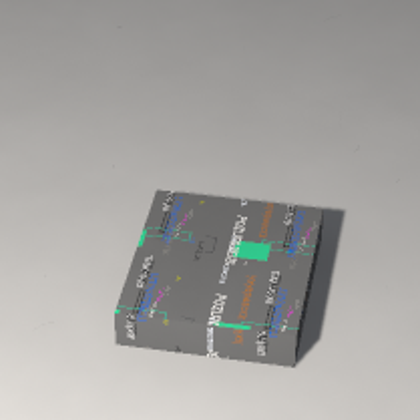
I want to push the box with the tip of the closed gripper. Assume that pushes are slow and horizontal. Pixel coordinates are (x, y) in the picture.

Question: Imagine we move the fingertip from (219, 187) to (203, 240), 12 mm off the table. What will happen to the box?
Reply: It slides, and turns counterclockwise by about 10° (seen from above).
